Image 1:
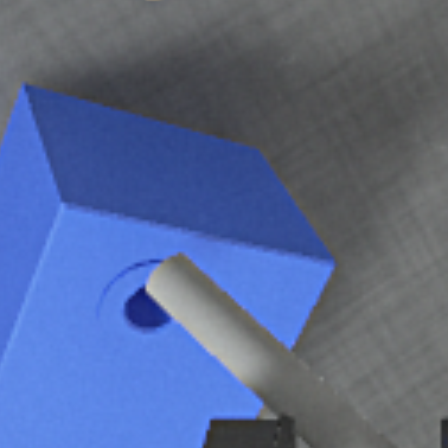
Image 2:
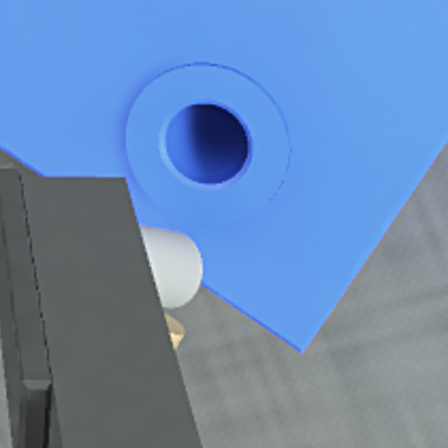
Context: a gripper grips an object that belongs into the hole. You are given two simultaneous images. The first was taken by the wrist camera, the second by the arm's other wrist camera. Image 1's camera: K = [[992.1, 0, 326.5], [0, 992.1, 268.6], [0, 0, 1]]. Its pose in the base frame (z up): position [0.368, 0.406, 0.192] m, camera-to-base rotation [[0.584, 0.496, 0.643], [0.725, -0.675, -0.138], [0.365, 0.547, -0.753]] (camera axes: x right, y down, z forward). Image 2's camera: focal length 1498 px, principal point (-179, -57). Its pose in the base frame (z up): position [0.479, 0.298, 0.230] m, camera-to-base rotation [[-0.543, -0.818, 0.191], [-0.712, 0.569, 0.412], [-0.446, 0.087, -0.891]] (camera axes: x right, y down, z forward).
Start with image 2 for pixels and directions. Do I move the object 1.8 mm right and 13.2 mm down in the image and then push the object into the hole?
Not yet. That move goes the wrong way. Tilt the object's tail end 25° right and 17° down in the image, pivoting on its leading end. Shift the object 1.8 mm right and 13.2 mm up in the image. Then push it straight in.
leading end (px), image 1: (167, 274)
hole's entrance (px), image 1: (154, 308)
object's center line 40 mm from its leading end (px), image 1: (339, 434)
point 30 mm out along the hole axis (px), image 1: (198, 418)
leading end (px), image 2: (170, 269)
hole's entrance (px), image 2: (205, 144)
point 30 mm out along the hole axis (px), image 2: (142, 205)
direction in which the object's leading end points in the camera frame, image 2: [0.76, 0.23, 0.61]
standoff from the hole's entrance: 8.8 mm
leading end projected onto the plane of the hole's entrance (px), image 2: (187, 248)
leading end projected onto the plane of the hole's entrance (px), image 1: (154, 246)
